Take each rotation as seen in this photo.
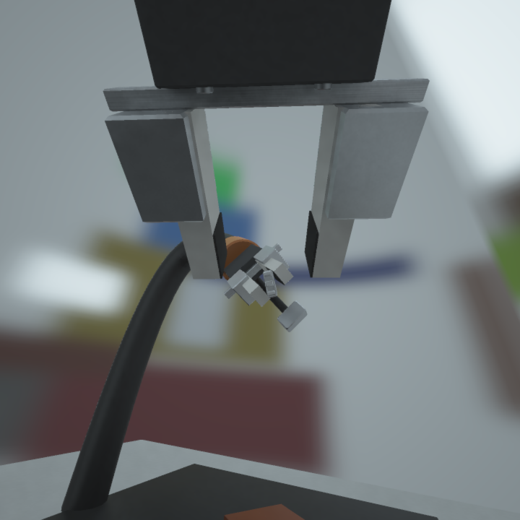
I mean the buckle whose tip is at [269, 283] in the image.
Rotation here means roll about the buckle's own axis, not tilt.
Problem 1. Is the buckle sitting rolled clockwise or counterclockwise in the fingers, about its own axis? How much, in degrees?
clockwise, 32°
